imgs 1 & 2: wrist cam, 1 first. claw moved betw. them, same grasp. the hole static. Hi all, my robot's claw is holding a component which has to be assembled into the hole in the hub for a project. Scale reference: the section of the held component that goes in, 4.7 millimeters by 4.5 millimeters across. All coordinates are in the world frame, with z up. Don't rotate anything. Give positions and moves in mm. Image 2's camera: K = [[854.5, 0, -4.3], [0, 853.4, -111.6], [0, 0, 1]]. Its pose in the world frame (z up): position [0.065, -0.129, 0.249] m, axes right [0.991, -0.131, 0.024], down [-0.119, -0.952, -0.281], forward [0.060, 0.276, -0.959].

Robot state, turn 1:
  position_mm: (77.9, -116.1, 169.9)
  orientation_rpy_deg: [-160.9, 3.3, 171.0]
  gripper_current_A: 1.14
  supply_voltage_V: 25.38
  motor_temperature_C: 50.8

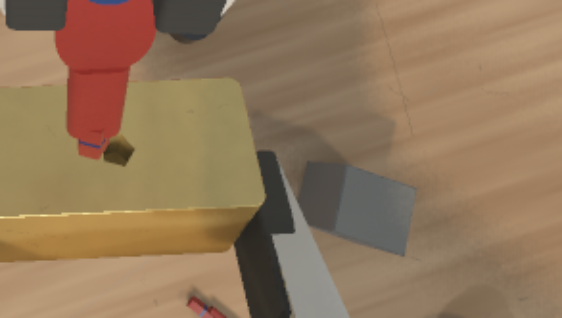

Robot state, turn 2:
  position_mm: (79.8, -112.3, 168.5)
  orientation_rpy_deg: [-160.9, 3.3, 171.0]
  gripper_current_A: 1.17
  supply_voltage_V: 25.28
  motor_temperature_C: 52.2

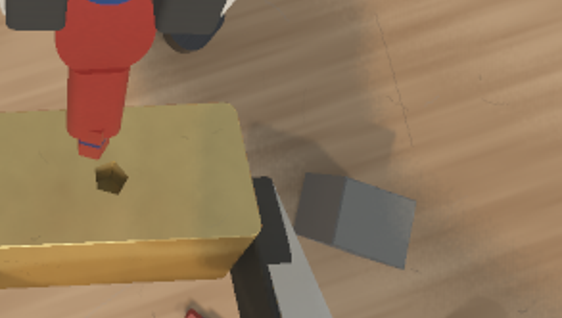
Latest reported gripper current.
1.17 A
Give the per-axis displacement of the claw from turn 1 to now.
(1.9, 3.8, -1.4)
